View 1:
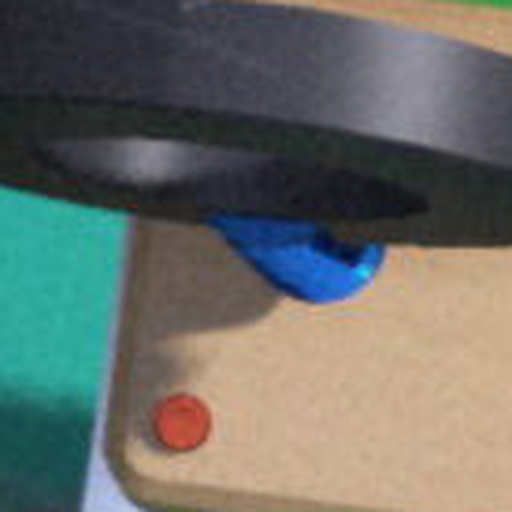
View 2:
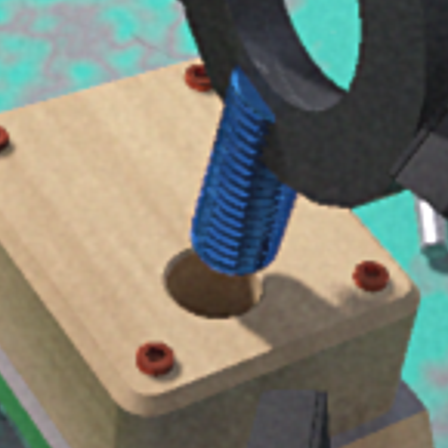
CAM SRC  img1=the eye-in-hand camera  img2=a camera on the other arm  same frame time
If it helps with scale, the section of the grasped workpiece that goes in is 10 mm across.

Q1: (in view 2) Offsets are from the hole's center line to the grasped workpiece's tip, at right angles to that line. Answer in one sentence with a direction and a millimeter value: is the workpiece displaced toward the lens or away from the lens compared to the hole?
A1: It is displaced 2 mm away from the lens.
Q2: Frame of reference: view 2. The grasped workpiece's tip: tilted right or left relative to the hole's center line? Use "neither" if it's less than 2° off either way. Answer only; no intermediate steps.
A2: left
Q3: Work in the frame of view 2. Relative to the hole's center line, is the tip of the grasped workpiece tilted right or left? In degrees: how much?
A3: left, 6°
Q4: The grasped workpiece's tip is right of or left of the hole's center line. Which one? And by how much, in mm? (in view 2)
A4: right, 1 mm
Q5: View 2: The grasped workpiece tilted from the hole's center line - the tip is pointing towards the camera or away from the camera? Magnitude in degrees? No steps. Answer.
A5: away, 6°
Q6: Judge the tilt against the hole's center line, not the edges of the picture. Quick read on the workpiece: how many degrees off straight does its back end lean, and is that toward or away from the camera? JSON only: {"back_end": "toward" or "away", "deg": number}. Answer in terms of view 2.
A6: {"back_end": "toward", "deg": 6}
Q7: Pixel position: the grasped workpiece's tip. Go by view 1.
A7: (320,235)
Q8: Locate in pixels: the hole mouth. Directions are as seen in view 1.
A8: (315,213)
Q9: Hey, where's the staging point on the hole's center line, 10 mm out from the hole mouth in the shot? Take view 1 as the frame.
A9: (318,189)
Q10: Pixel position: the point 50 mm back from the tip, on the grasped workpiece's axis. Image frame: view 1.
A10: (204,88)
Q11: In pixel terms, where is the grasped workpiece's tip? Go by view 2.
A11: (233,241)
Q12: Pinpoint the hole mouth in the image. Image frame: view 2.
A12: (214,281)
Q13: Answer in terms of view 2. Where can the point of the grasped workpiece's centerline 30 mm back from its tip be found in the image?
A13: (292,49)
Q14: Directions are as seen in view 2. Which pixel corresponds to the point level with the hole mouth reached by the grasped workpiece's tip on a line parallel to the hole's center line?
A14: (229,272)
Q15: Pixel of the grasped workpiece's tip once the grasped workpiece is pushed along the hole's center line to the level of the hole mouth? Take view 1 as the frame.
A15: (318,246)
